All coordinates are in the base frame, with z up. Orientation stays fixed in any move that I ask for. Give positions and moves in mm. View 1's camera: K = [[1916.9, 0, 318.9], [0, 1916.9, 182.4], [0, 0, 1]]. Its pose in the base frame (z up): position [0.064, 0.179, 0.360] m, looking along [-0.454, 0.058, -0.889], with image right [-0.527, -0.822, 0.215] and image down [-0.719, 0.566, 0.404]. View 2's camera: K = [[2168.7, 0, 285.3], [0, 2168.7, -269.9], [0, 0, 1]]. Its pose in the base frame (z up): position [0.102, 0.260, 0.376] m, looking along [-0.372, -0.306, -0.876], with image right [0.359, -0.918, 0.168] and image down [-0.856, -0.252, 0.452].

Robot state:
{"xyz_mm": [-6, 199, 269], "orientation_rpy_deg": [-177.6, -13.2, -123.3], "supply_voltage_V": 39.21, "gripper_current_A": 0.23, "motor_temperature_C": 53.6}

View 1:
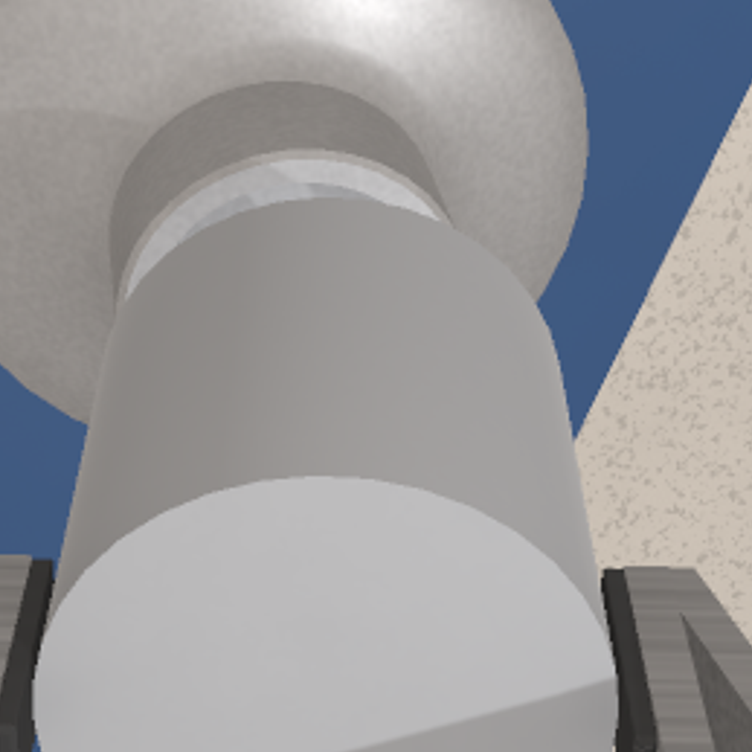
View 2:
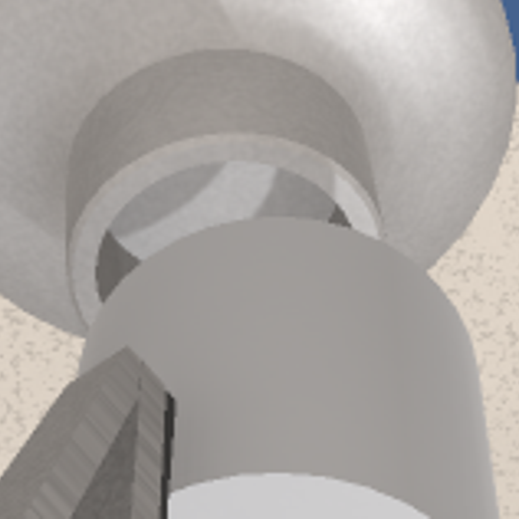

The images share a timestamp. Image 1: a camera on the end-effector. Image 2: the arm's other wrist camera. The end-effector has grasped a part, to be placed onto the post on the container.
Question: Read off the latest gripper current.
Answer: 0.23 A
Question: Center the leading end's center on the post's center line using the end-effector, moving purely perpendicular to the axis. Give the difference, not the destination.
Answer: [-3, 2, 0]
